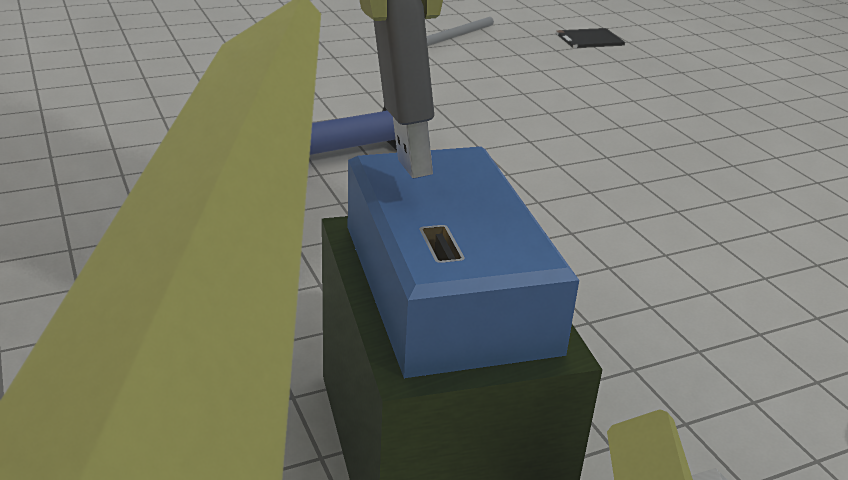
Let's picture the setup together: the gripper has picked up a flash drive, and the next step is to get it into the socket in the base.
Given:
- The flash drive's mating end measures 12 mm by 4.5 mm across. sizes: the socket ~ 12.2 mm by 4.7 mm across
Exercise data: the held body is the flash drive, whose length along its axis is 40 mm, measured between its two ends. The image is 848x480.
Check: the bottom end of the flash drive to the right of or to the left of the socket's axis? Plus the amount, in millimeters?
6 mm left

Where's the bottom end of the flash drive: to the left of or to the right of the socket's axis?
left

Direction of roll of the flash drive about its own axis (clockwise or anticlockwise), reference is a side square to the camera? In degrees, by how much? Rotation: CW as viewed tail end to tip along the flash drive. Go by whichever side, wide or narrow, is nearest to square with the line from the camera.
13 degrees anticlockwise

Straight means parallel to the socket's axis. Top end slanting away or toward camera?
away

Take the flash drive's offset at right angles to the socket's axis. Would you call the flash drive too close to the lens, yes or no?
No

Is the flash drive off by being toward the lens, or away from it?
Away from the lens, 17 mm.

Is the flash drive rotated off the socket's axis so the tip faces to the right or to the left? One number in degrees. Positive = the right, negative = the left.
9

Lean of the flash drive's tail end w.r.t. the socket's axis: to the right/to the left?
left
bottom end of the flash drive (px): [415, 167]
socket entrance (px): [441, 243]
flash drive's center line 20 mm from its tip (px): [404, 74]
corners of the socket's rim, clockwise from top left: [422, 228], [444, 226], [461, 258], [438, 261]
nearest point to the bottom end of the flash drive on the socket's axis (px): [443, 209]
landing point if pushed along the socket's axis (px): [413, 199]
